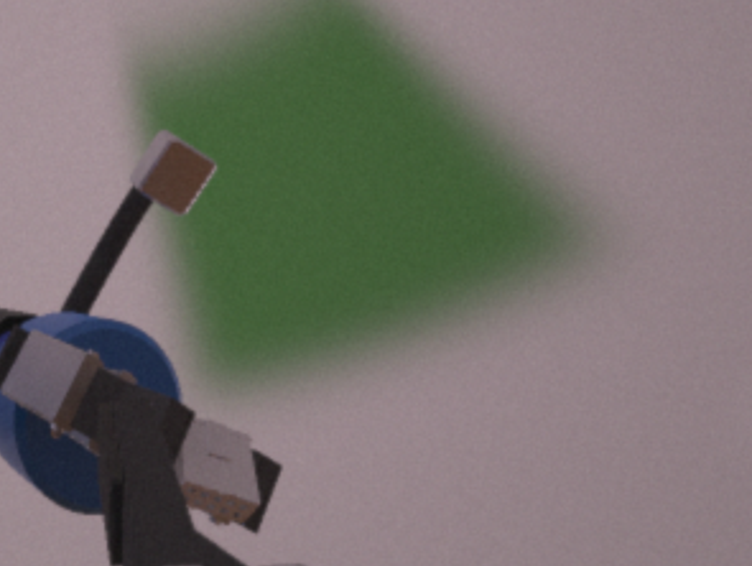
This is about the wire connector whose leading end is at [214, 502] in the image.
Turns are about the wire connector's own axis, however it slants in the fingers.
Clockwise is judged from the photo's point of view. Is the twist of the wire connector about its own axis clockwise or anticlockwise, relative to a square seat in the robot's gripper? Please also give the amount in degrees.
Anticlockwise, 16°
